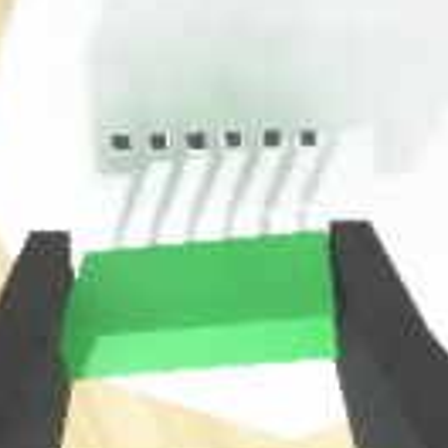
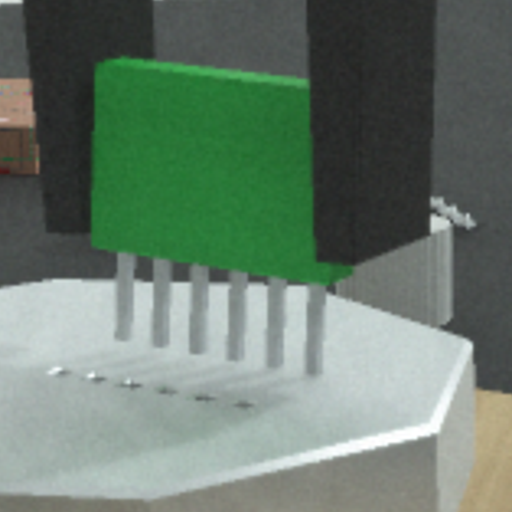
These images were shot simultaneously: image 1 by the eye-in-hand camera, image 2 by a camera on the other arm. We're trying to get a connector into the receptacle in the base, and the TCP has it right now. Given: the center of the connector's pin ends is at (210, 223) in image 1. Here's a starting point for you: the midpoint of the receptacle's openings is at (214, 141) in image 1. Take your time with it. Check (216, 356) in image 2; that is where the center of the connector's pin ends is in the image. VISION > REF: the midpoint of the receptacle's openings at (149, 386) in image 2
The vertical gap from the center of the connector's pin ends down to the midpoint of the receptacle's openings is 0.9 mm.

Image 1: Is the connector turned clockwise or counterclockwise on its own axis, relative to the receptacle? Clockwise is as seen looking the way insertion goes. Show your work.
Across its leading end, its midline runs from (115, 232) to (307, 213)
Matched to the receptacle, that would run from (113, 223) to (307, 222)
So it's rolled about 6° counterclockwise
Answer: Counterclockwise
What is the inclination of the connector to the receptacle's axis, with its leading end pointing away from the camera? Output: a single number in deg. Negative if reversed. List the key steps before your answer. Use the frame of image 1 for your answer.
If it were straight, the connector would be seen about 24° from end-on
It's seen about 26° from end-on
Its tail end leans 26 - 24 = 2° away from the camera, so its leading end points toward the camera
Answer: -2
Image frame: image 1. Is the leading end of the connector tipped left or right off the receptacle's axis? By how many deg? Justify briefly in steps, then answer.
Leading end at (210, 223)
30 mm back along its center line: (199, 335)
If it were straight, that would be at (211, 328)
The difference has a component of 12.7 px left
At about 8.68 px/mm, that's 12.7 / 8.68 = 1.5 mm
Its tail end leans asin(1.5 / 30) = 3° that way, so its leading end points right
Answer: 3° right
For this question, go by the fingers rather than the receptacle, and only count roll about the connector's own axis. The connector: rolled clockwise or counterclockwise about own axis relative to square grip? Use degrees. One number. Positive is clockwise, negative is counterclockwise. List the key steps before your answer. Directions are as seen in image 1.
Across its leading end, its midline runs from (115, 232) to (307, 213)
Square in the fingers, that would run from (113, 223) to (307, 222)
So it's rolled about 6° counterclockwise
Answer: -6
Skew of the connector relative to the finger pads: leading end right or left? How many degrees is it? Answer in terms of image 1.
4° right
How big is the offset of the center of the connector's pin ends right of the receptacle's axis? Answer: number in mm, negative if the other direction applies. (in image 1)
-0.8
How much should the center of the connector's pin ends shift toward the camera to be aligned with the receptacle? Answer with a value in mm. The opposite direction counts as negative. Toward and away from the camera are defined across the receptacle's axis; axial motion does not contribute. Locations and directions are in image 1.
+11.7
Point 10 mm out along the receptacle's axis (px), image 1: (215, 168)
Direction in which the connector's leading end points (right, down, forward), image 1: [0.04, -0.45, 0.89]
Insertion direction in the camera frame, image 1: [-0.01, -0.43, 0.90]
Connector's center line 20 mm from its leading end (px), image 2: (222, 186)
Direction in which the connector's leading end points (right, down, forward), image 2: [-0.04, 0.99, 0.15]
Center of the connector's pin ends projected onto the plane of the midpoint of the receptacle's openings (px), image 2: (216, 363)
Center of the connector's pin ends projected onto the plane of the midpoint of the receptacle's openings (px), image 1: (210, 220)
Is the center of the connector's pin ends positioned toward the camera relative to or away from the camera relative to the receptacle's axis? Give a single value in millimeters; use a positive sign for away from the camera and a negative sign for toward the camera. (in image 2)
+8.8
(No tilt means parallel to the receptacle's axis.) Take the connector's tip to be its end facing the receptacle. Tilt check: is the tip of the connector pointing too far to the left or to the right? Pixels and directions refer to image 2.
left
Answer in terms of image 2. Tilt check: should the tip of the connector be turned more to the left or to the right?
right
